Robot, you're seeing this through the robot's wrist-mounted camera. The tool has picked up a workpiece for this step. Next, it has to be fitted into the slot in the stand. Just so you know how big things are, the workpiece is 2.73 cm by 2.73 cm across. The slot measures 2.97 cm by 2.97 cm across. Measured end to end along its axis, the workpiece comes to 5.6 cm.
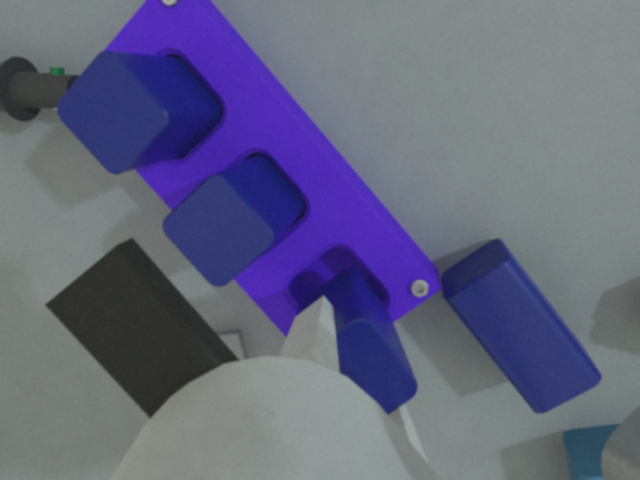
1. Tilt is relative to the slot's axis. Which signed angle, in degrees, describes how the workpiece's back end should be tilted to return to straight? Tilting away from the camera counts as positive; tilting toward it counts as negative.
+9°
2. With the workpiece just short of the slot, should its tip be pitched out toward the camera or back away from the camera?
Out toward the camera
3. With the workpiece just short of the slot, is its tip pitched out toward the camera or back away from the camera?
Back away from the camera
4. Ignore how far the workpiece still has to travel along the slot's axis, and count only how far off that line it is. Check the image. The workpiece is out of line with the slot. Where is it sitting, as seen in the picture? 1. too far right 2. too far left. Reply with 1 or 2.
1
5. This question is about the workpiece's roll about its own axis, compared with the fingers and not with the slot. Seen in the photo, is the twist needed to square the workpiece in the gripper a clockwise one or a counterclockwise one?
It's a counterclockwise twist.
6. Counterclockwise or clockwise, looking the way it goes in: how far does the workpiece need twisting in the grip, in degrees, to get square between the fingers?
counterclockwise, 2 degrees
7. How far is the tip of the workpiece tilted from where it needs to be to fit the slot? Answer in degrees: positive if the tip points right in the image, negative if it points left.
-8°
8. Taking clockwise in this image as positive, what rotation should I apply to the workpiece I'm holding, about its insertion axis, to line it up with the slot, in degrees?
-4°
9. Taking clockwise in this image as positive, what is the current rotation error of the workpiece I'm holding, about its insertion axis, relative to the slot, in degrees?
+4°
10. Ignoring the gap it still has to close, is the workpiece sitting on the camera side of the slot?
No
